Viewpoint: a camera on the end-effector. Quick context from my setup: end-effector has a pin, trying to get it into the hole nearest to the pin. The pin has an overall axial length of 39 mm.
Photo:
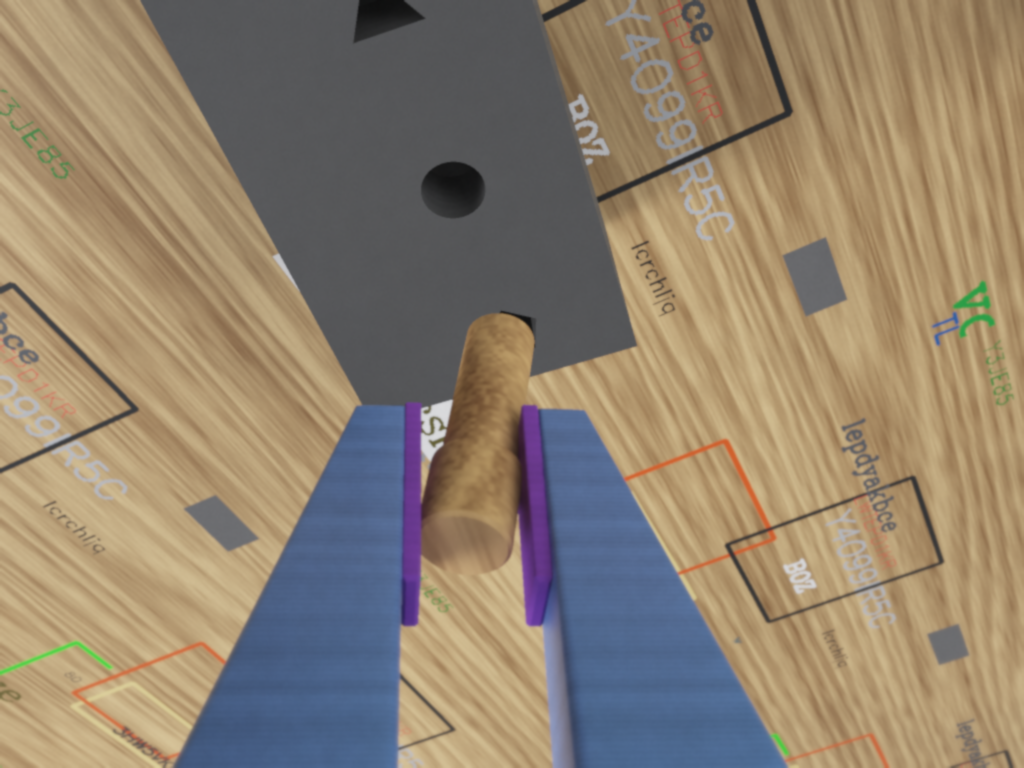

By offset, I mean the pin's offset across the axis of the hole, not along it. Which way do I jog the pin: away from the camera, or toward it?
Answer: toward
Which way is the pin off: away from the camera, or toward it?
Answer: away
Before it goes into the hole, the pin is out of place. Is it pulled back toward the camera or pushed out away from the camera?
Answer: Pushed out
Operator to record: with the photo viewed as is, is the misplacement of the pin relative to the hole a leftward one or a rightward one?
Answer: Rightward
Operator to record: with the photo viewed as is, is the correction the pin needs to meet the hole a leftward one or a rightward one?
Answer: Leftward
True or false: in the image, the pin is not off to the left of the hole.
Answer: True
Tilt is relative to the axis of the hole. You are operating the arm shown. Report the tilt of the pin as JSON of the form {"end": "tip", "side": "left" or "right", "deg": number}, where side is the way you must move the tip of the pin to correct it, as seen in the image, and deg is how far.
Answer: {"end": "tip", "side": "left", "deg": 10.9}
